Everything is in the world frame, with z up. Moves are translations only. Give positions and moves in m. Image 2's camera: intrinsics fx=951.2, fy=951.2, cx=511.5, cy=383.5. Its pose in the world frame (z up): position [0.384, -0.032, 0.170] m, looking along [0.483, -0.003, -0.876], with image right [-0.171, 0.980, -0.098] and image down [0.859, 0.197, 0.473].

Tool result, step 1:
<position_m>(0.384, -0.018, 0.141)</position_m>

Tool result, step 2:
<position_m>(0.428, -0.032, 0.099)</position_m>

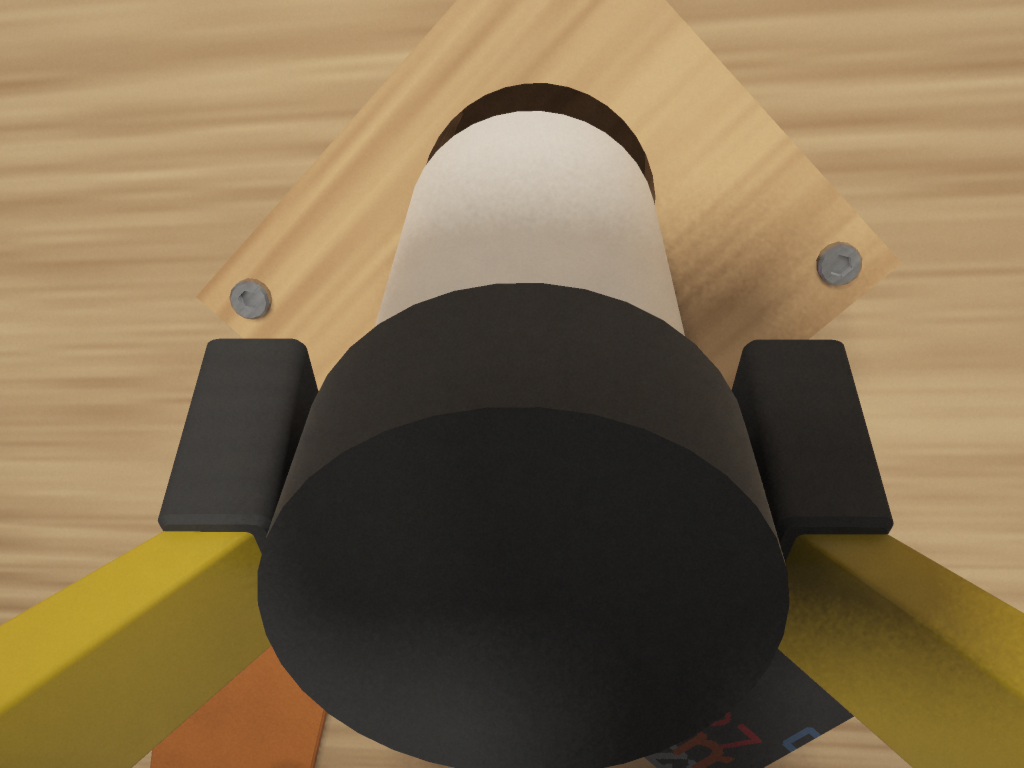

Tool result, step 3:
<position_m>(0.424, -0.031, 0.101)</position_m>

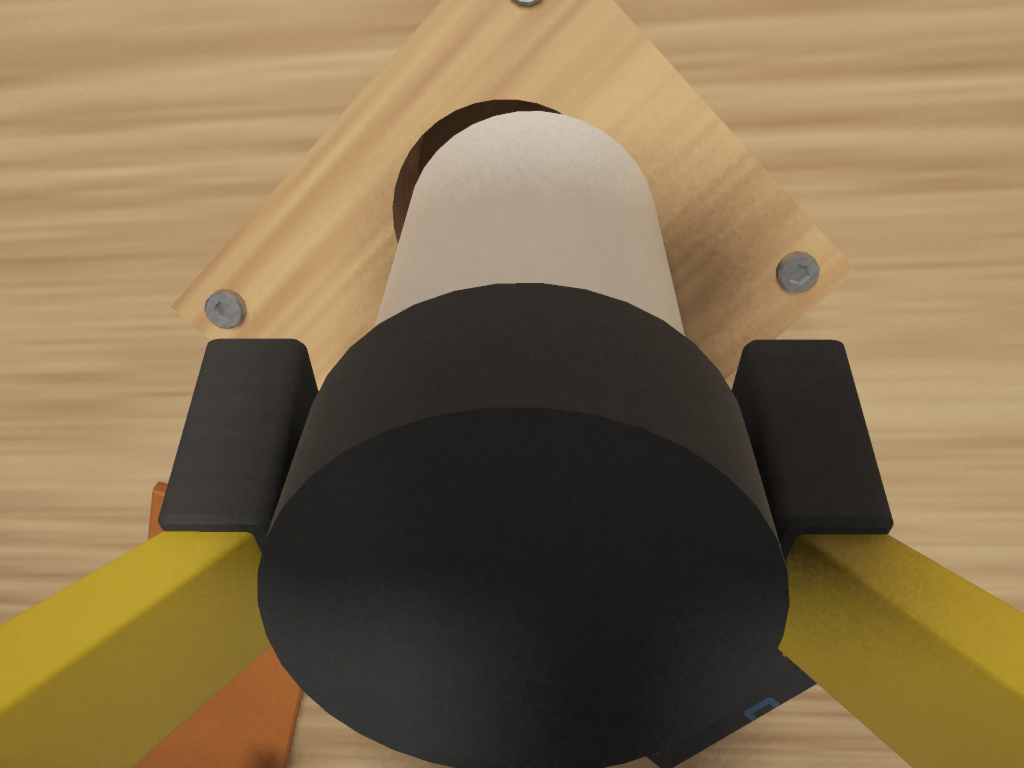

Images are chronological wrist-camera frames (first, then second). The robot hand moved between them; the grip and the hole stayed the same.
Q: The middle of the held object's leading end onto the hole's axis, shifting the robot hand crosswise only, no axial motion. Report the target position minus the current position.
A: (0.003, -0.003, 0.000)
